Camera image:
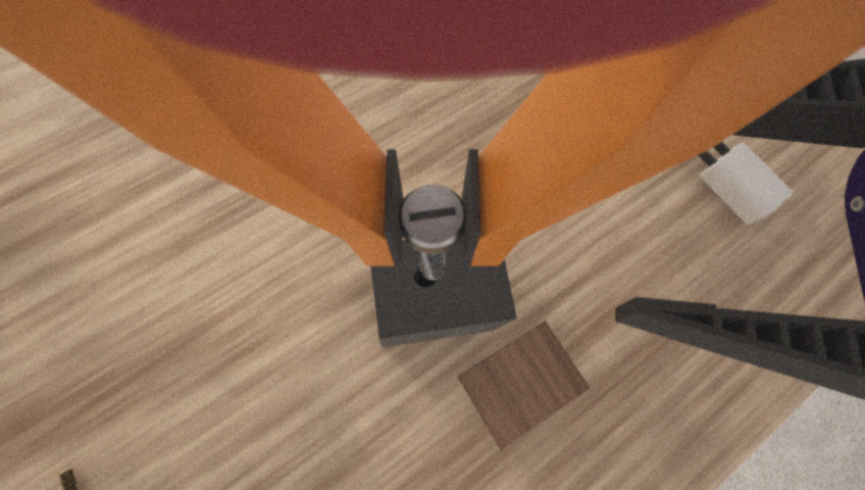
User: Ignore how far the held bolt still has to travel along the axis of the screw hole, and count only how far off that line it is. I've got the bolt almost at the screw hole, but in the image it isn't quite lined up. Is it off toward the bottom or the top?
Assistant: bottom

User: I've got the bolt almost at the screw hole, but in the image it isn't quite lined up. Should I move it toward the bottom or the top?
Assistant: top

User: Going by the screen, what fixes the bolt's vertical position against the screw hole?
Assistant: Bring it higher

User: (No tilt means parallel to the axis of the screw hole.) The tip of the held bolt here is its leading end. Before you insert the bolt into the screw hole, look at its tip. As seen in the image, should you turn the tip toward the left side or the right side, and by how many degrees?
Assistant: The left side, 5 degrees

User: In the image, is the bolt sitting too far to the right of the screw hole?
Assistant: Yes
